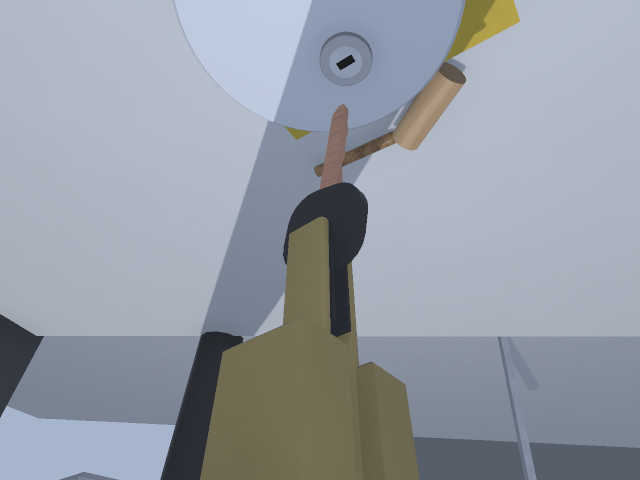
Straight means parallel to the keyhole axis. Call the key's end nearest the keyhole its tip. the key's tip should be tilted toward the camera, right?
no

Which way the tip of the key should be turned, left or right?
It should be turned to the left.

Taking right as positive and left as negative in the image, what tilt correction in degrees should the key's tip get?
-3°

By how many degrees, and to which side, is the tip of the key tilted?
3° to the right

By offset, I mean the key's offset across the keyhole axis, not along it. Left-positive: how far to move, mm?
0.7 mm
